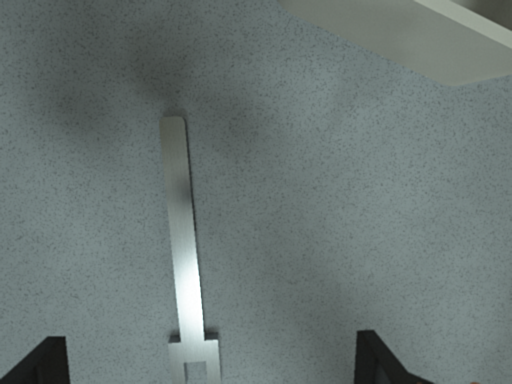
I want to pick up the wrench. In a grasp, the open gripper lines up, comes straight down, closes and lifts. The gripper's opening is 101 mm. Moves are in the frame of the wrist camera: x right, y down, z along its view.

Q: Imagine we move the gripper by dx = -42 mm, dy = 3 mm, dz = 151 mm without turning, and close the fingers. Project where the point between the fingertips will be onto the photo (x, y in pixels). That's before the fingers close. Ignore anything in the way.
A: (185, 270)

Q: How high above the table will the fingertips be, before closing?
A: 4 mm

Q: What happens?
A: It's held firmly, and lifts cleanly.

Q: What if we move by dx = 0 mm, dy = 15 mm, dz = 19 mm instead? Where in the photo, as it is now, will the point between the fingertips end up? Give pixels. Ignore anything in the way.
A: (220, 374)

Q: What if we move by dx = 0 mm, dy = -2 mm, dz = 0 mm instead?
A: (214, 354)
